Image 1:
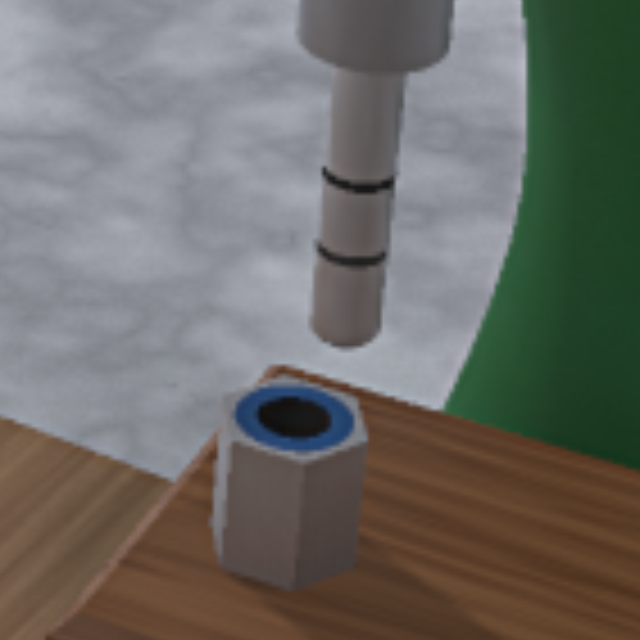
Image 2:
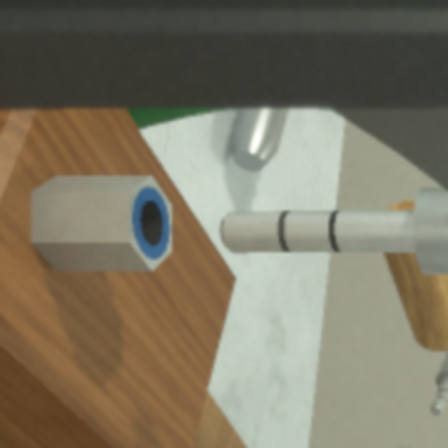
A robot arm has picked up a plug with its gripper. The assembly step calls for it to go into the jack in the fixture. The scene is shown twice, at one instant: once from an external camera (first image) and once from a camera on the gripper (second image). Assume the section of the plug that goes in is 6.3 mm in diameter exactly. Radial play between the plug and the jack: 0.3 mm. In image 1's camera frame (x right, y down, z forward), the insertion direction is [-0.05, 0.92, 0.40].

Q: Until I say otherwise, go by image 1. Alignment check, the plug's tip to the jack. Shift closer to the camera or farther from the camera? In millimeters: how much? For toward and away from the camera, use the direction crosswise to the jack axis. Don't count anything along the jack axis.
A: 0 mm
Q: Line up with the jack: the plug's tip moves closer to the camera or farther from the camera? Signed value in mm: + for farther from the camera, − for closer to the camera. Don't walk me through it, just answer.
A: 0
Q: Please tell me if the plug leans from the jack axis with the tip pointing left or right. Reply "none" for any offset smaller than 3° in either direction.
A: none
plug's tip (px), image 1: x=343, y=335
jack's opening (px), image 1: x=294, y=418
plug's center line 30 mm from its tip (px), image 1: x=372, y=38
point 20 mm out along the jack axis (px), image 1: x=311, y=227
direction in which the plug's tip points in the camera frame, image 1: [-0.05, 0.92, 0.40]
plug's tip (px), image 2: x=226, y=232
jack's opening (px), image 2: x=151, y=223
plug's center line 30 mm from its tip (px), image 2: x=424, y=231
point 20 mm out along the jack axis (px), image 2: x=287, y=222
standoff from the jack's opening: 9 mm
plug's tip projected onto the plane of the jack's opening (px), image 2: x=163, y=232
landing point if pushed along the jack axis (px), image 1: x=335, y=424
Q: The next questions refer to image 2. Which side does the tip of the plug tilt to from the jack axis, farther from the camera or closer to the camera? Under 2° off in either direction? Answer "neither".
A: neither
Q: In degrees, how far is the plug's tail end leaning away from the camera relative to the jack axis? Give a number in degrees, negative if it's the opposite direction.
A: 0
